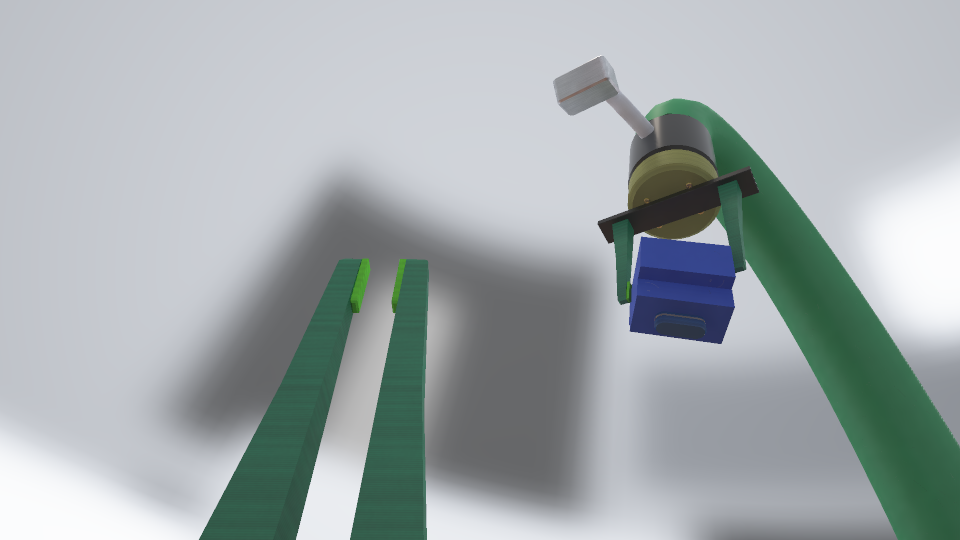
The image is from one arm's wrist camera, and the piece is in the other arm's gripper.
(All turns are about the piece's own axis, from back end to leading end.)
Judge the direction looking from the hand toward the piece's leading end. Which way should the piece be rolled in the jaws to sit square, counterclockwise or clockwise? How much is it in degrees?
Clockwise, 31 deg
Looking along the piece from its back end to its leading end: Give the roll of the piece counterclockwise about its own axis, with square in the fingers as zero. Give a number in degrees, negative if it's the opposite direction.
31
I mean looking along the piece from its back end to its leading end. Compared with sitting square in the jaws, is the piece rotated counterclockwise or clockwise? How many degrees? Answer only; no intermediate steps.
Counterclockwise, 31 deg
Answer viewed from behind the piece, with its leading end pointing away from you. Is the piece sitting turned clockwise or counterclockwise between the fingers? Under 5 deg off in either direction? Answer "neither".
Counterclockwise
